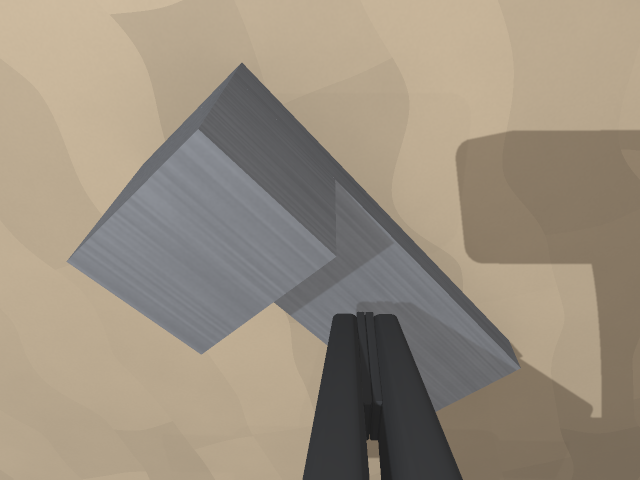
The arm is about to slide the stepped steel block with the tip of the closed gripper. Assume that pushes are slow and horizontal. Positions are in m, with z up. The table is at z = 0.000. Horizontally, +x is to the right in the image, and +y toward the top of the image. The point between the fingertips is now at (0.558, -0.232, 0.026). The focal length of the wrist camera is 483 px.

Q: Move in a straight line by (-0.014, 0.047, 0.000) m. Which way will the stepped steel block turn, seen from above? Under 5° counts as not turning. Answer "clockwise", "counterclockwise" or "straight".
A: counterclockwise
